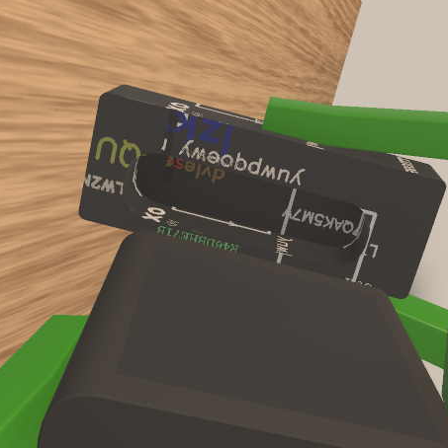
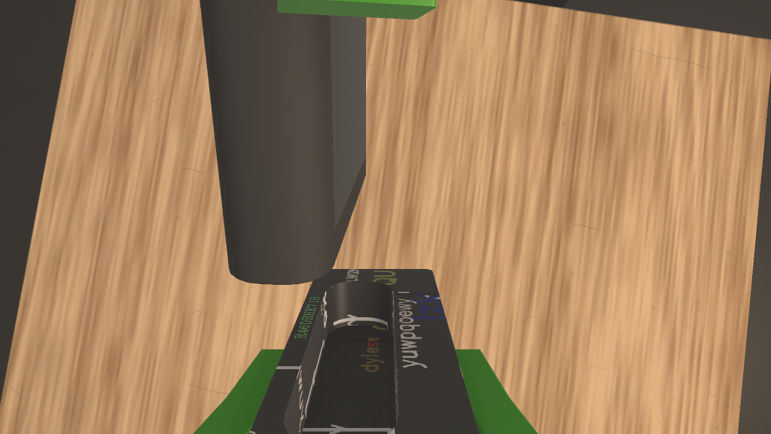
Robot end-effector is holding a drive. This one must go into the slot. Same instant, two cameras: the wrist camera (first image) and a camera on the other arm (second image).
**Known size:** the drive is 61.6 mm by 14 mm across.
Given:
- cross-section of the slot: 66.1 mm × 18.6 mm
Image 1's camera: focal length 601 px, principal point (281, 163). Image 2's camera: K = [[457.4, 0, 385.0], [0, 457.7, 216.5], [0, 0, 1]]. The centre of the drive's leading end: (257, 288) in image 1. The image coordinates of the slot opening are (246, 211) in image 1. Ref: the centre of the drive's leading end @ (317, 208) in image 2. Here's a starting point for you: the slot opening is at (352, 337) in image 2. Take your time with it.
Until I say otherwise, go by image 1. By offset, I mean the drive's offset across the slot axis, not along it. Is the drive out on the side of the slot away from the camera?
Yes

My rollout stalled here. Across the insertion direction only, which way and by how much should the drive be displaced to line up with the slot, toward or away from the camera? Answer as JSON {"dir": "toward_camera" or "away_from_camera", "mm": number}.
{"dir": "toward_camera", "mm": 6.2}

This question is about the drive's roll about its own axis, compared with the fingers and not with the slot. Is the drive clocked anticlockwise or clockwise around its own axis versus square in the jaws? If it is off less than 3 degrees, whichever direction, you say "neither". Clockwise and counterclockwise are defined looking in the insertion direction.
Clockwise

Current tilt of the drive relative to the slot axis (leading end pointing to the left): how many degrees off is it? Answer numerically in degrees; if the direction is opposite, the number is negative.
5.9

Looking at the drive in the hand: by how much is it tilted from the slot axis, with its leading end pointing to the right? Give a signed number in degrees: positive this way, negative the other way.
-5.9

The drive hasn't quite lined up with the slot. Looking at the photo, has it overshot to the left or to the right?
It has overshot to the right.

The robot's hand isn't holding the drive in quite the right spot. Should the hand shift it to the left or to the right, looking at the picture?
It should shift it to the left.

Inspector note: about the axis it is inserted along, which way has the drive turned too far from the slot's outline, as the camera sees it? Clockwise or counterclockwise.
clockwise

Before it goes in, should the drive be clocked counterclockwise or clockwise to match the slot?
counterclockwise
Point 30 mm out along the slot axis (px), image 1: (235, 257)
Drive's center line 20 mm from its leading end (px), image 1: (262, 338)
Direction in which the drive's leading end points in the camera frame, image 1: [-0.08, -0.27, 0.96]
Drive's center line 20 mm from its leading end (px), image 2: (313, 98)
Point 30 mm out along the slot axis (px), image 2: (350, 201)
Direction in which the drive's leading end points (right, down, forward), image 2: [-0.01, 0.94, 0.33]
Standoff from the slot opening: 30.0 mm
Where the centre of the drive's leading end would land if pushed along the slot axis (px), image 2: (322, 352)
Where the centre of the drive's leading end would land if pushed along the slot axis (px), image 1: (264, 236)
